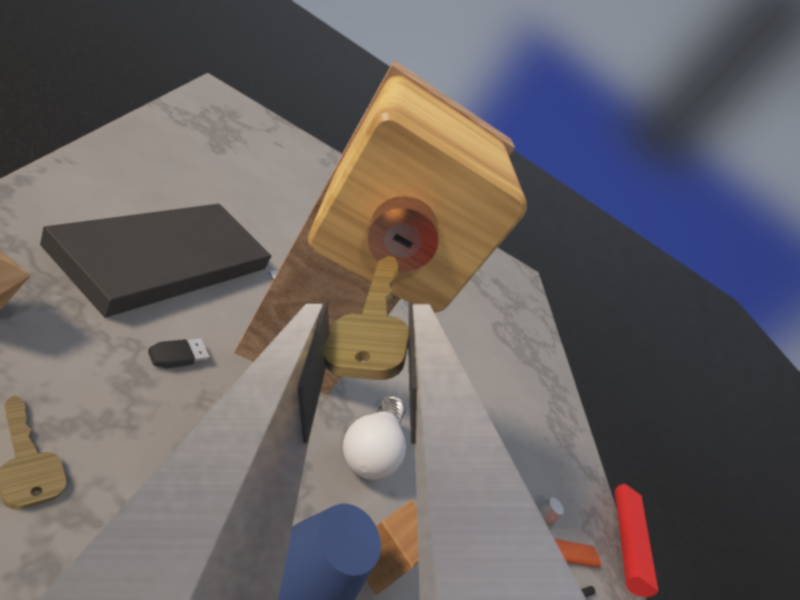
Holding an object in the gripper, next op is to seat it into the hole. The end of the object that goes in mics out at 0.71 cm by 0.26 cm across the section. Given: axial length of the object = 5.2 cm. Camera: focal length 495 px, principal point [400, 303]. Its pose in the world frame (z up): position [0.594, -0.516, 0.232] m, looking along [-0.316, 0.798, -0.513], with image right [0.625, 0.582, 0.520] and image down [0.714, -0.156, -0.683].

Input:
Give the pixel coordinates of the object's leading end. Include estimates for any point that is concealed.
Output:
[390, 259]

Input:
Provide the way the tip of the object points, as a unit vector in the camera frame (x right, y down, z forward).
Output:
[0.13, -0.61, 0.78]

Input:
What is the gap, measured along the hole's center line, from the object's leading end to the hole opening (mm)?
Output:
14.8 mm

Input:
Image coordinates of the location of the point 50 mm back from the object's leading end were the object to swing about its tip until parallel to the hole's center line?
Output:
[378, 362]

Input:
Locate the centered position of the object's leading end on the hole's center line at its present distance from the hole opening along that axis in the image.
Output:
[401, 262]

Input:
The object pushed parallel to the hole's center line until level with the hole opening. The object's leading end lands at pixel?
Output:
[393, 238]

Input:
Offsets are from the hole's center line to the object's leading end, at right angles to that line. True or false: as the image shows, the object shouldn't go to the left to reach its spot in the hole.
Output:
True

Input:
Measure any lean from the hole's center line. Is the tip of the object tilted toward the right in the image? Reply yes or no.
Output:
yes

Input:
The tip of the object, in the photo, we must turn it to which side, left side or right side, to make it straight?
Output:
left

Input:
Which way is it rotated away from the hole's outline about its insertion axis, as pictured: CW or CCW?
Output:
CCW

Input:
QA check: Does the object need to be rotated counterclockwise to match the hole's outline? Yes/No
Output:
No

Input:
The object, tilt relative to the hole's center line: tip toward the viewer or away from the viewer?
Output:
Toward

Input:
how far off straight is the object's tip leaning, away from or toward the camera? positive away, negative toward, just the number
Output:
-3°

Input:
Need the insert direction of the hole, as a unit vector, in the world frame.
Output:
[-0.64, 0.77, 0.00]

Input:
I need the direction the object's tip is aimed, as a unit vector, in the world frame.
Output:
[-0.60, 0.80, 0.09]

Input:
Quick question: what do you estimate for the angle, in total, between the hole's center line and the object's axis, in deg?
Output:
6°
